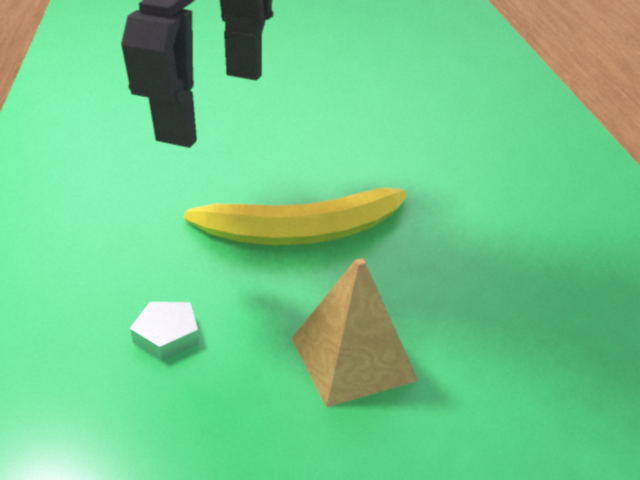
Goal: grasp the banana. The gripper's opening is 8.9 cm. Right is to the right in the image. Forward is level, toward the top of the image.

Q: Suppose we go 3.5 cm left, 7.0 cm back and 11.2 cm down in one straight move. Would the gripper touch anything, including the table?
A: Yes
